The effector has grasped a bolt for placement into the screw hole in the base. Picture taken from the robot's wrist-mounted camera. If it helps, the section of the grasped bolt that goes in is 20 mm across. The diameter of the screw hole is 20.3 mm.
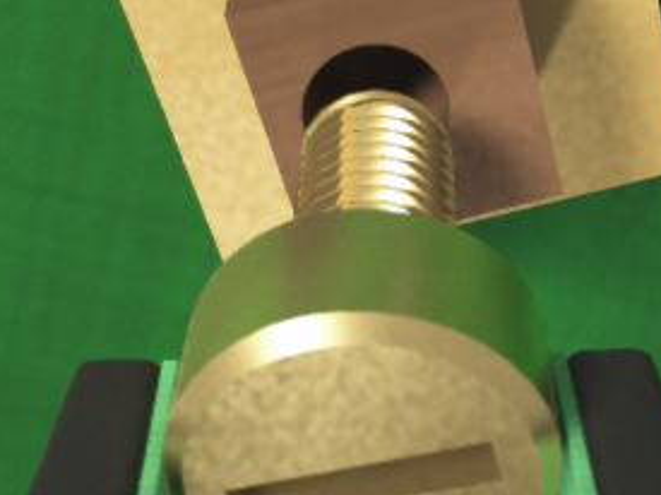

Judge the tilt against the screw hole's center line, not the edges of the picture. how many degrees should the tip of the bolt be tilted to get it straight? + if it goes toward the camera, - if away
-3°

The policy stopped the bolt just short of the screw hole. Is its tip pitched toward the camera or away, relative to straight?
Its tip is pitched toward the camera.

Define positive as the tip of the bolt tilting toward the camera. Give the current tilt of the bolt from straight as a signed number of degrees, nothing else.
3

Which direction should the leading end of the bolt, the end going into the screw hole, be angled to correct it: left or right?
left

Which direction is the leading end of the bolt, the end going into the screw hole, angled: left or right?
right

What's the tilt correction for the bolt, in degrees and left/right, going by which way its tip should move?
3° left
